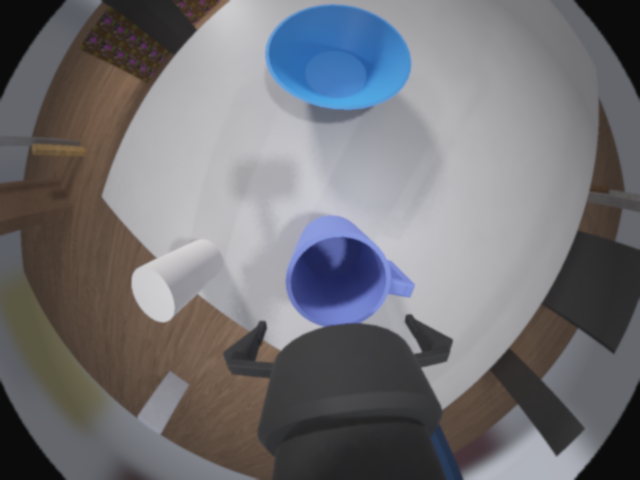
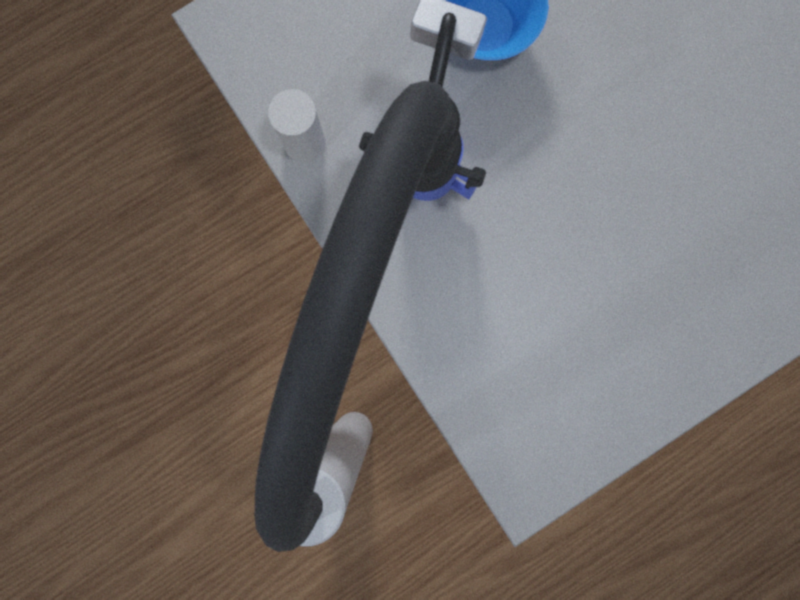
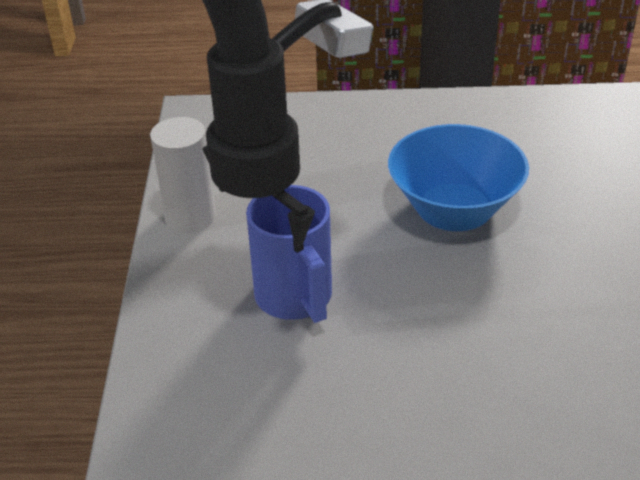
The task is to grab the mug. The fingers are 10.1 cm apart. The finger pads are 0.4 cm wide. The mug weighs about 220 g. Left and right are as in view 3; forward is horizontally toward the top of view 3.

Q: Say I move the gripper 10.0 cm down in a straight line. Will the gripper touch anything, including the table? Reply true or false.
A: true
